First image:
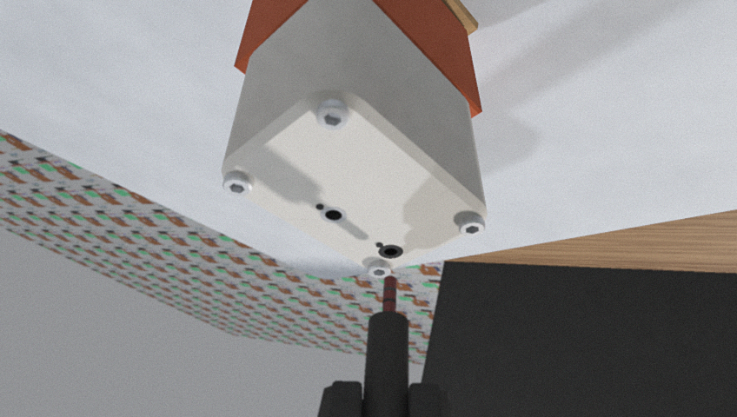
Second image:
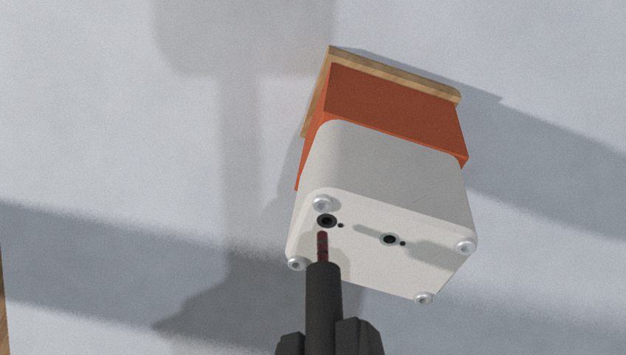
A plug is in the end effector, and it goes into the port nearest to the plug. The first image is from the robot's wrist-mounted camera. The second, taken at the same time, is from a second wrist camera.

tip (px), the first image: [390, 278]
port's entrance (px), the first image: [390, 251]
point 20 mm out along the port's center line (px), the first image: [392, 318]
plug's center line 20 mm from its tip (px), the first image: [387, 344]
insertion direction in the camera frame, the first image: [0.01, -0.78, 0.62]
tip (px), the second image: [322, 232]
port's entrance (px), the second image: [326, 220]
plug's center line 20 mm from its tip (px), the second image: [323, 289]
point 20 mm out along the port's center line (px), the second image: [321, 269]
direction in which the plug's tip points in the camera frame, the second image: [0.00, -0.70, 0.72]
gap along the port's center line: 7.2 mm
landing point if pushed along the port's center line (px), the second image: [324, 216]
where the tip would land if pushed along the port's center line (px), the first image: [389, 255]
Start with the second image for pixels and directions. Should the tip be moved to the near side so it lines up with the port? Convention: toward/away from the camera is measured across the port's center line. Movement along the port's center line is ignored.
no
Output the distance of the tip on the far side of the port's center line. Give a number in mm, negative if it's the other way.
-1.8
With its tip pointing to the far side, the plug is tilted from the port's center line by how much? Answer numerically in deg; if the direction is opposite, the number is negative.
-4
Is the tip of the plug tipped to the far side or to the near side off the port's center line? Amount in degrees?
near side, 4°
